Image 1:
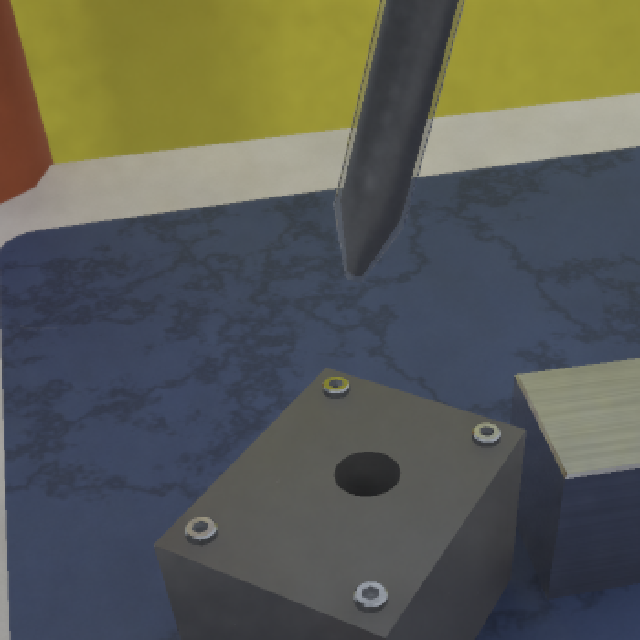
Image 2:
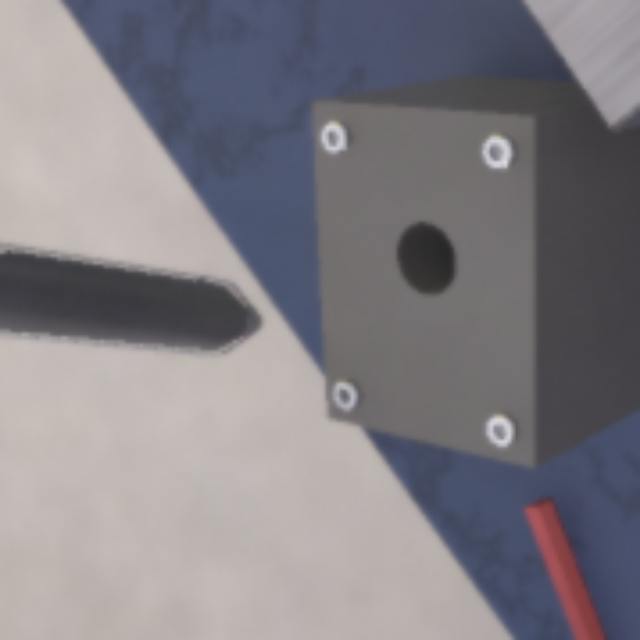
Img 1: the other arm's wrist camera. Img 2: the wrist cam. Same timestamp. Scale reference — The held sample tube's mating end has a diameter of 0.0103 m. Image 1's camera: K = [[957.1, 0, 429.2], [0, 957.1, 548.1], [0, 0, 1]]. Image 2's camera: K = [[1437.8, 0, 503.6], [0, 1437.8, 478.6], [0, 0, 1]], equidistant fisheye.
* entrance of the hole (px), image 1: (367, 473)
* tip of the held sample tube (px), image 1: (353, 278)
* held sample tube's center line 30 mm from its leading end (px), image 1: (409, 54)
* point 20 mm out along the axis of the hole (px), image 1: (362, 378)
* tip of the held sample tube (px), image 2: (255, 322)
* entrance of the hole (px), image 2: (426, 259)
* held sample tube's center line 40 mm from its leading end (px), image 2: (56, 297)
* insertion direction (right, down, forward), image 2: [0.56, -0.32, 0.76]
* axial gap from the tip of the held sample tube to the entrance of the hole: 3.82 cm
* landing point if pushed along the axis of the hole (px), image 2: (426, 264)
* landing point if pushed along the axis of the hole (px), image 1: (364, 476)
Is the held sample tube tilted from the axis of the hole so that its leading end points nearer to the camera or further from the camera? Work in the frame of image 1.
nearer
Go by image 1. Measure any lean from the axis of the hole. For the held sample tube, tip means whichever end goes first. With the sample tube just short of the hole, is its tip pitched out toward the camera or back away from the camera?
Out toward the camera
